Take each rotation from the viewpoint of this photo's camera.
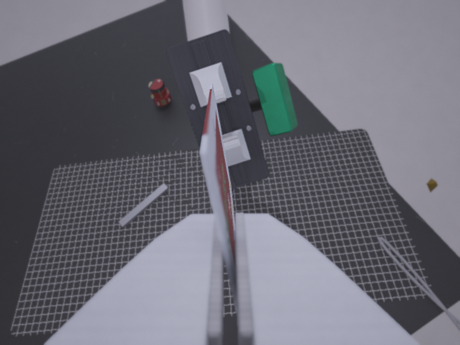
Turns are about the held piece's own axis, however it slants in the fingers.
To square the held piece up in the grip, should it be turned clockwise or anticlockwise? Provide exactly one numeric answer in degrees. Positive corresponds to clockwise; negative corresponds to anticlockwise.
9
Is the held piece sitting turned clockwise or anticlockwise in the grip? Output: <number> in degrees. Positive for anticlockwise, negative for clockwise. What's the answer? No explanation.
9
